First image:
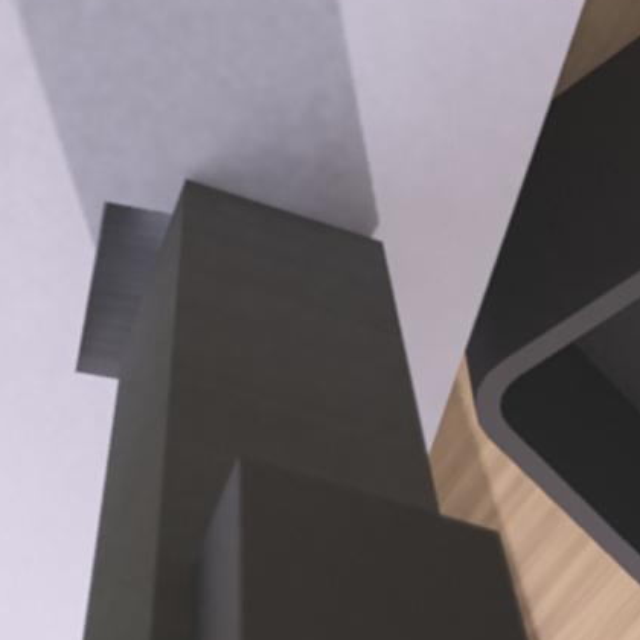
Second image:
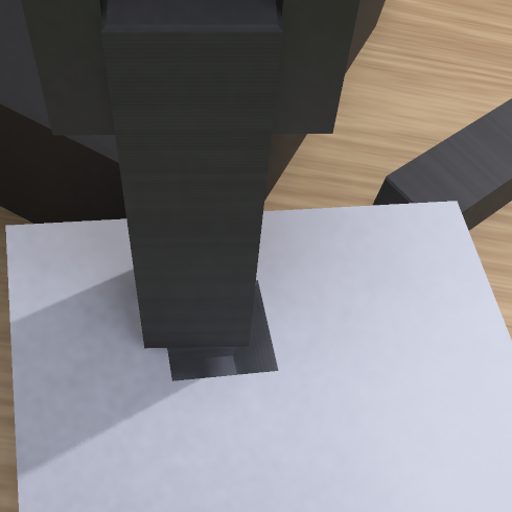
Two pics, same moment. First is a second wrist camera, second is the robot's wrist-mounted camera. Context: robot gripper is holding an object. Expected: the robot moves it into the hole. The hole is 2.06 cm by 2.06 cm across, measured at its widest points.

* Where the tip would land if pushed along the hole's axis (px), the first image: [250, 287]
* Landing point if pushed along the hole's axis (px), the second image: [195, 307]
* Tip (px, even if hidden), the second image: [196, 303]
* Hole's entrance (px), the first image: [192, 307]

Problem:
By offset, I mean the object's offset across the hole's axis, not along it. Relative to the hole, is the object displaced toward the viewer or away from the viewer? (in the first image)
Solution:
Toward the viewer

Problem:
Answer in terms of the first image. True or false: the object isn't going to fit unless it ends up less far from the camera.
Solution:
False

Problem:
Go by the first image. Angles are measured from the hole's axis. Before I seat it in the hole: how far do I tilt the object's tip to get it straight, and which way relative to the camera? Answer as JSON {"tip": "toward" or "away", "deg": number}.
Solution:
{"tip": "toward", "deg": 7}

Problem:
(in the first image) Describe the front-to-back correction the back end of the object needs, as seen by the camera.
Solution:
Leaning away from the camera
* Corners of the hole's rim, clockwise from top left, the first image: [104, 201], [317, 239], [273, 405], [74, 372]
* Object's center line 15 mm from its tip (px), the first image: [251, 374]
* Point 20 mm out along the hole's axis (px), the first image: [180, 437]
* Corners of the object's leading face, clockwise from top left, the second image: [149, 264], [241, 263], [245, 345], [147, 346]
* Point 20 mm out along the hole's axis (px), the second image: [232, 273]
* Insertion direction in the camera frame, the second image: [-0.14, 0.52, 0.84]
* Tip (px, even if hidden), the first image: [250, 295]

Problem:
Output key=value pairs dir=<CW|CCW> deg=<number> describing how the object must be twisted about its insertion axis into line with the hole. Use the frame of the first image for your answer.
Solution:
dir=CCW deg=8

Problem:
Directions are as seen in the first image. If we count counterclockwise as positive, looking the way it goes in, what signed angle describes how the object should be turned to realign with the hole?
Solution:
8°
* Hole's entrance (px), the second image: [217, 328]

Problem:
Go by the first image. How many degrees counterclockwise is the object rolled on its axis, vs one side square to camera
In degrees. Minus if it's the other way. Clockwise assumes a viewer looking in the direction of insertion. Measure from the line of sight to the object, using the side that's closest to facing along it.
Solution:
-21

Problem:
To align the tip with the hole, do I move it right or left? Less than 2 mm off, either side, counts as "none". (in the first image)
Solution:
Left

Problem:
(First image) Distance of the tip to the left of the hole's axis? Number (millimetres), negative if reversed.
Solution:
-5.6

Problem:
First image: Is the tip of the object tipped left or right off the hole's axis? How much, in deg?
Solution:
1° left

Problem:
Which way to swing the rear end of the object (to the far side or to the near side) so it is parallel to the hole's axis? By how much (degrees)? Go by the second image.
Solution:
2° to the far side

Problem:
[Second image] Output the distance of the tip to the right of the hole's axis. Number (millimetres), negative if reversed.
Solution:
-5.2

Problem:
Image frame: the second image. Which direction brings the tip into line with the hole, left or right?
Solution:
Right

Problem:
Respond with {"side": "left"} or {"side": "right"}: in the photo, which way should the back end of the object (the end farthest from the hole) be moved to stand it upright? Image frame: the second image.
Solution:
{"side": "right"}
